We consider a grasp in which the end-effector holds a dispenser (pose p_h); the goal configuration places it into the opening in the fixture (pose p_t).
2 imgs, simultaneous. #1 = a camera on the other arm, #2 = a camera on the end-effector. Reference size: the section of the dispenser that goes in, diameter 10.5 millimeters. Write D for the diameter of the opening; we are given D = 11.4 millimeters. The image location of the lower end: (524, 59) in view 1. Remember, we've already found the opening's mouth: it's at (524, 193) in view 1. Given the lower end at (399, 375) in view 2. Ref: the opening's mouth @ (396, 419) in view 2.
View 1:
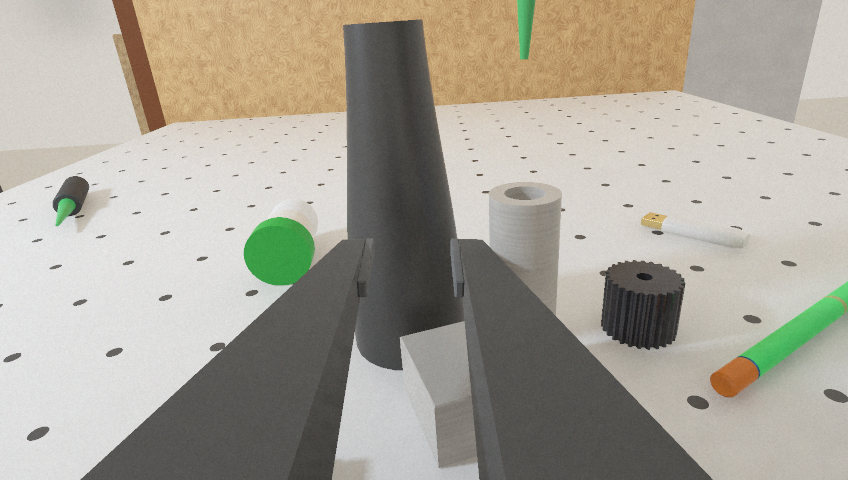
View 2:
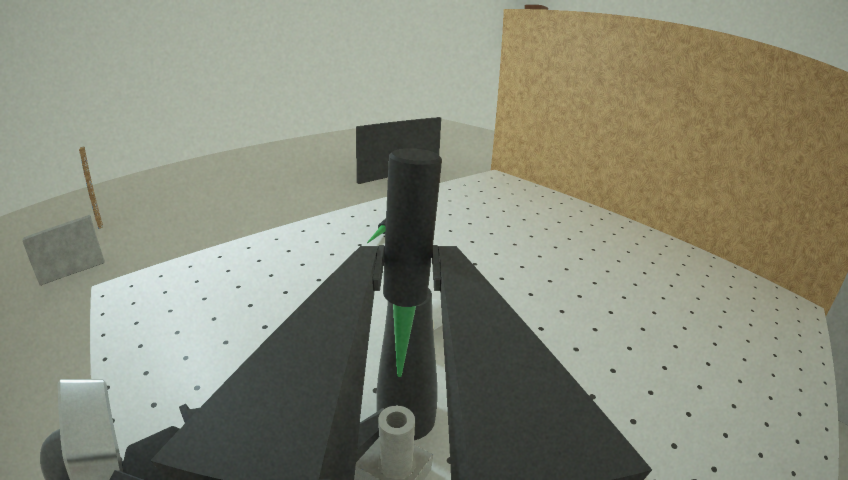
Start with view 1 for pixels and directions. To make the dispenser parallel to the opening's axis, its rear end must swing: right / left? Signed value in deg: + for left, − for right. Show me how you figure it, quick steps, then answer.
Lower end at (524, 59)
10 mm back along its center line: (525, 16)
If it were straight, that would be at (524, 16)
The difference has a component of 0.8 px right
At about 4.17 px/mm, that's 0.8 / 4.17 = 0.2 mm
Its rear end leans asin(0.2 / 10) = 1° that way, so its lower end points left
Answer: 1
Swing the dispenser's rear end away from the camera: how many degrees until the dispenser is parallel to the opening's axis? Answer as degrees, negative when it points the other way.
-2
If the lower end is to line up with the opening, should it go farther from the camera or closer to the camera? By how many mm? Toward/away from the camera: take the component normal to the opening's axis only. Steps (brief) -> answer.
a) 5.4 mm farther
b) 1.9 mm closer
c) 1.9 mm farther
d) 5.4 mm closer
View 1: lower end at (524, 59), opening at (524, 193)
View 2: lower end at (399, 375), opening at (396, 419)
Let g be the gap along the axis, d the offset away from view 1's camera, and s the offset to the right in view 1
s ≈ -0.8 mm
In view 1 it looks 33.8 mm out along the axis: 0.94 g + 0.33 d = 33.8
In view 2 it looks 1.3 mm across the axis (right is positive): 0.88 d + 0.47 s = 1.3
Solving: g = 35.3 mm, d = 1.9 mm
Answer: b
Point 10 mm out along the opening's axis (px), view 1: (525, 157)
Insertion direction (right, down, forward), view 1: [0.06, 0.92, 0.40]
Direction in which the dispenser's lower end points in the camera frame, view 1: [0.04, 0.93, 0.37]
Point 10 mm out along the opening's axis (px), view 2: (396, 408)
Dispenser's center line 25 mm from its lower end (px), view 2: (402, 337)
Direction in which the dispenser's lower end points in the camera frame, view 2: [-0.08, 0.89, 0.46]
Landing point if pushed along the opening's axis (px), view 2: (399, 417)
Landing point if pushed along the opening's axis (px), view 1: (522, 190)
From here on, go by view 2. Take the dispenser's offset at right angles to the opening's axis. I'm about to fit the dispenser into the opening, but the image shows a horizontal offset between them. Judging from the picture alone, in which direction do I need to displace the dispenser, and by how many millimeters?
Left, 1.3 mm.
